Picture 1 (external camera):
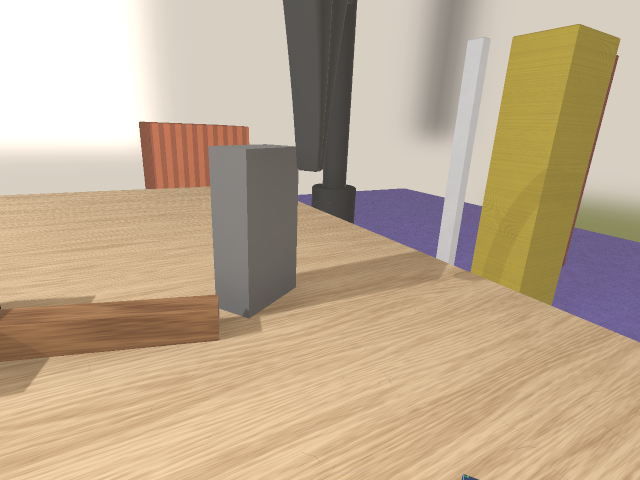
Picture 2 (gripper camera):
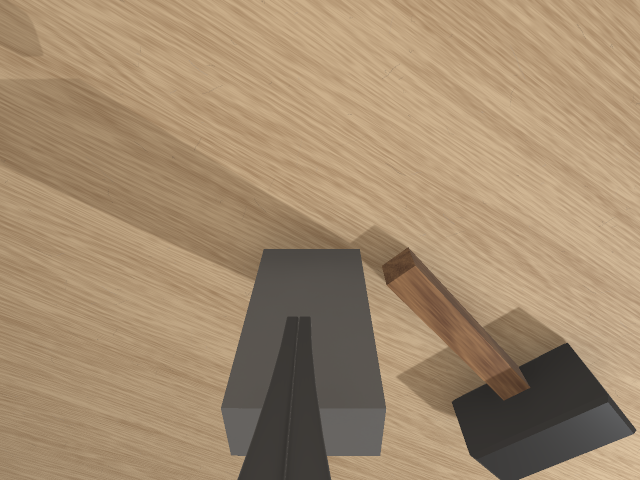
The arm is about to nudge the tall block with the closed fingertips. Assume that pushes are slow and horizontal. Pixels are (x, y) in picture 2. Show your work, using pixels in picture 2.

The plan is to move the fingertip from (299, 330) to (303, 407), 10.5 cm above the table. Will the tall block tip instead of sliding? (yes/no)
Center of mass: (309, 330)
The push is 10.5 cm up, and the edge of the base is 1.6 cm past the center of mass.
Tipping takes table friction over about 0.2, and most tables have more.
Answer: yes
